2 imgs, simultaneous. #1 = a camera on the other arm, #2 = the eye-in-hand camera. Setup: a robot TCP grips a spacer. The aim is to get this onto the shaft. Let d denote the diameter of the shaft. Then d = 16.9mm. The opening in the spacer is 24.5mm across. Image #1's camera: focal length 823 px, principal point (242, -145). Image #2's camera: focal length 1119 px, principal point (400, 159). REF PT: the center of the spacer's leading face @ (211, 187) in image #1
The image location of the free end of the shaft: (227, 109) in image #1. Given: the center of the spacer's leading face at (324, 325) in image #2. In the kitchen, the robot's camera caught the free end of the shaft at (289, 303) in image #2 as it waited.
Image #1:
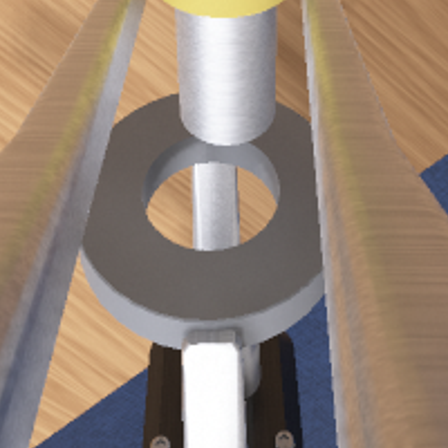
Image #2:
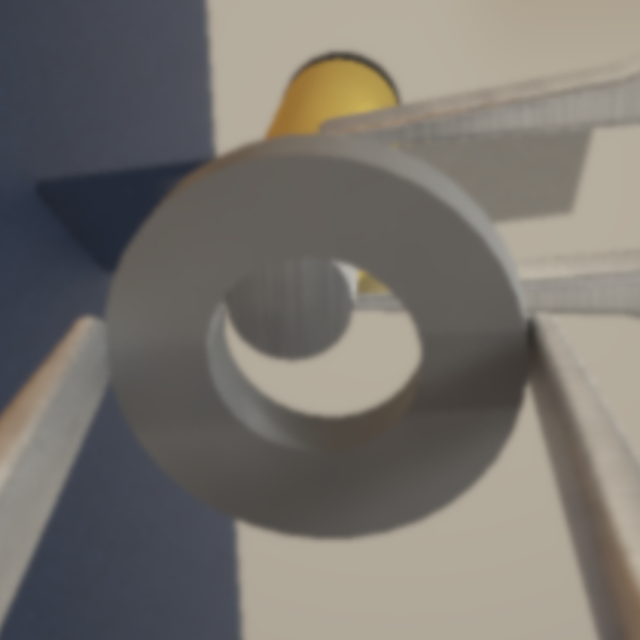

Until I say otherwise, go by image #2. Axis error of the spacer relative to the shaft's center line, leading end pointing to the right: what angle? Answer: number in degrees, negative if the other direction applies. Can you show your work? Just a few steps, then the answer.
Leading end at (324, 325)
10 mm back along its center line: (310, 366)
If it were straight, that would be at (316, 366)
The difference has a component of 5.4 px to the left
At about 8.98 px/mm, that's 5.4 / 8.98 = 0.6 mm
Its rear end leans asin(0.6 / 10) = 3° that way, so its leading end points to the right
So: 3
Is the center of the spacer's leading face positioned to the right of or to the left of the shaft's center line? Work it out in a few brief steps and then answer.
Leading end at (324, 325), shaft at (289, 303)
Gap along the axis ≈ 12.9 mm
Pushed straight on, it lands at (333, 281)
Its miss has a component of 37.6 px to the right
Scale that way ≈ 7.62 px/mm
Offset = 37.6 / 7.62 = 4.9 mm
So: Right
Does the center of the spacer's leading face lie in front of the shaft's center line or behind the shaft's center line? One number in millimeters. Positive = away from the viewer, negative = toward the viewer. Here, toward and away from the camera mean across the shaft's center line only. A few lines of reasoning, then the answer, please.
Image #2: leading end at (324, 325), shaft at (289, 303)
Image #1: leading end at (211, 187), shaft at (227, 109)
Let g be the gap along the axis, d the offset away from image #2's camera, and s the offset to the right in image #2
s ≈ 4.9 mm
In image #2 it looks 1.5 mm out along the axis: 0.45 g + 0.89 d - 0.03 s = 1.5
In image #1 it looks 13.4 mm out along the axis: 0.73 g - 0.16 d + 0.67 s = 13.4
Solving: g = 12.8 mm, d = -4.6 mm
So: -4.6
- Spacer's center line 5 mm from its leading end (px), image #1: (211, 206)
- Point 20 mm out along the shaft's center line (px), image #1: (229, 189)
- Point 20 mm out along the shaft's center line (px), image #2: (268, 379)
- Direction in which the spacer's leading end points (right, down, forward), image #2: [0.08, -0.31, 0.95]
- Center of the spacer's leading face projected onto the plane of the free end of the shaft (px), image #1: (209, 134)
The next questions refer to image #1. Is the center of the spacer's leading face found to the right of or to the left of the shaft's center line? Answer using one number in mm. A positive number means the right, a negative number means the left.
-3.3
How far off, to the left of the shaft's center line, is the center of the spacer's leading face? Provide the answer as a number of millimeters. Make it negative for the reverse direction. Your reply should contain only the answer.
3.3
